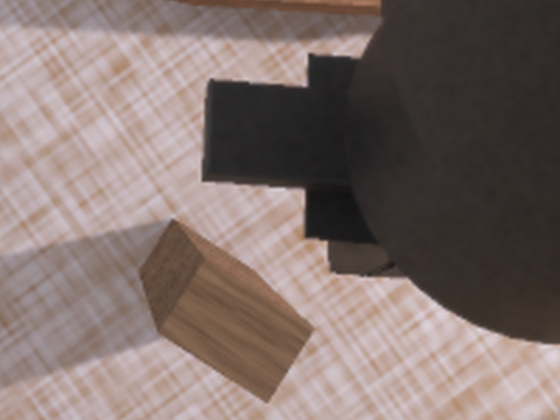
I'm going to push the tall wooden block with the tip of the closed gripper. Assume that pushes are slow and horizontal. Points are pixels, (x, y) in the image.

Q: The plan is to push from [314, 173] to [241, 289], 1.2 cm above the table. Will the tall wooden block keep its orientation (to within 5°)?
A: No

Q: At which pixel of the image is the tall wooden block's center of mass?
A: [212, 295]
